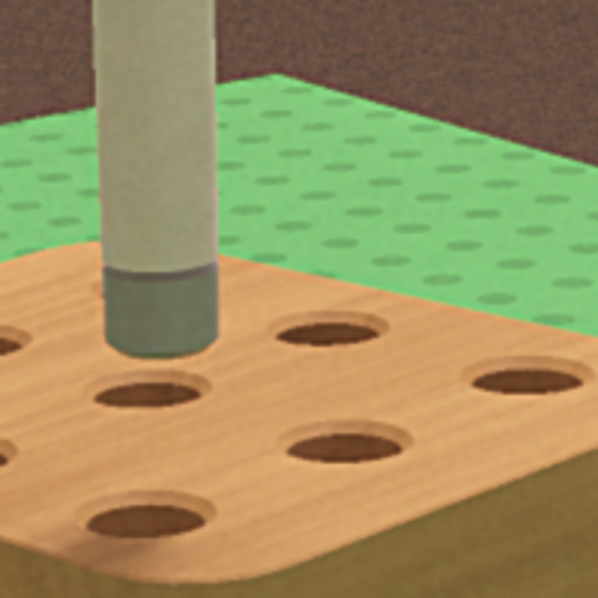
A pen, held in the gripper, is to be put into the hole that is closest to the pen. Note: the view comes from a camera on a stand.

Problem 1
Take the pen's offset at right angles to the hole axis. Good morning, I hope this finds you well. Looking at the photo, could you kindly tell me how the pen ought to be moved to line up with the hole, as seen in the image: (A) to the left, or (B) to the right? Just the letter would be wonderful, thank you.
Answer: A

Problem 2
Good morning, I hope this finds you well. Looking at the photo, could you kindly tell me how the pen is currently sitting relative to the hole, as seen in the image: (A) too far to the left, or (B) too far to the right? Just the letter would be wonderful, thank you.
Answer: B

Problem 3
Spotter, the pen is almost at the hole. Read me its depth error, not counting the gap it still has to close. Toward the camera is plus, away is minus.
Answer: +3.4 mm

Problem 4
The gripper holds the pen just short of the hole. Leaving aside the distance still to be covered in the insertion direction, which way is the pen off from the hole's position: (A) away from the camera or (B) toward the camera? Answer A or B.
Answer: B
